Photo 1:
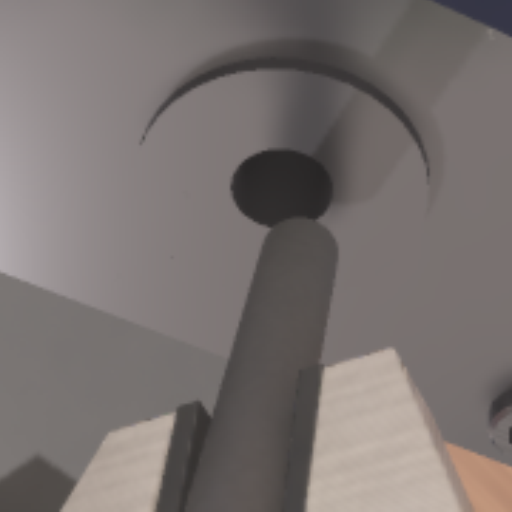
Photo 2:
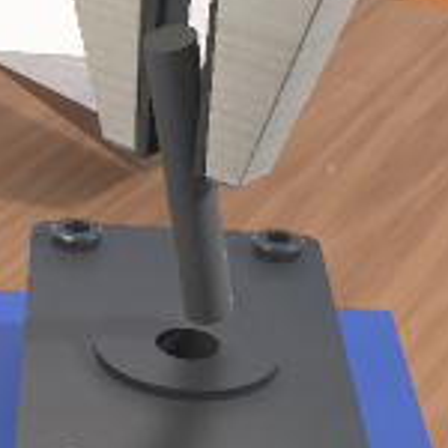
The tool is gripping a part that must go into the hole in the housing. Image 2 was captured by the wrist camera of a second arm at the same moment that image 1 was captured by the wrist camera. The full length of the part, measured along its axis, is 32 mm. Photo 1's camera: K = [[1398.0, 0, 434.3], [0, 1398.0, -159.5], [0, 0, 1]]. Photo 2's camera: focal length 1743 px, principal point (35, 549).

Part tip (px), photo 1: (300, 253)
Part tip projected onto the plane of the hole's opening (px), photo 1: (303, 225)
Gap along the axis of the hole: 2.7 mm
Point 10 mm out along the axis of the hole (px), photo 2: (197, 257)

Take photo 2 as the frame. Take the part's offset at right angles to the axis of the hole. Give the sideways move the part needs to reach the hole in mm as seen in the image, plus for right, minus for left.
-1.9 mm

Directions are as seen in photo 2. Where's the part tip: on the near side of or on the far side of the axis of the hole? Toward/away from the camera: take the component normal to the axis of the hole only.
Far side

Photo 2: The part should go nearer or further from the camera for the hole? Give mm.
Nearer, 2.9 mm.
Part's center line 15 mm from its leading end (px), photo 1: (269, 381)
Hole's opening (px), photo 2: (187, 343)

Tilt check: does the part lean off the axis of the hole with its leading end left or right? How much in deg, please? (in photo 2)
12° right

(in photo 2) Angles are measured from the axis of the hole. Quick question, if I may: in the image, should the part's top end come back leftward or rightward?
It should come back 12° rightward.

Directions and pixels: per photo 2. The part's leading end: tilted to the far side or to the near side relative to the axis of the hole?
Far side

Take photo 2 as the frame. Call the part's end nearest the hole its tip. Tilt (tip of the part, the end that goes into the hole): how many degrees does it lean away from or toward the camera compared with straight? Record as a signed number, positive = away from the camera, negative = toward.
10°
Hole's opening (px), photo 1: (282, 189)
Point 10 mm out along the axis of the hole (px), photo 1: (266, 298)
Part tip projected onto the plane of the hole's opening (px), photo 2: (206, 332)
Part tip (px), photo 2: (209, 310)
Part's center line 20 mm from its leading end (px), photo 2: (185, 146)

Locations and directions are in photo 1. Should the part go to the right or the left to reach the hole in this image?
The left

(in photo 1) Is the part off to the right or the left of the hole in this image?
The right
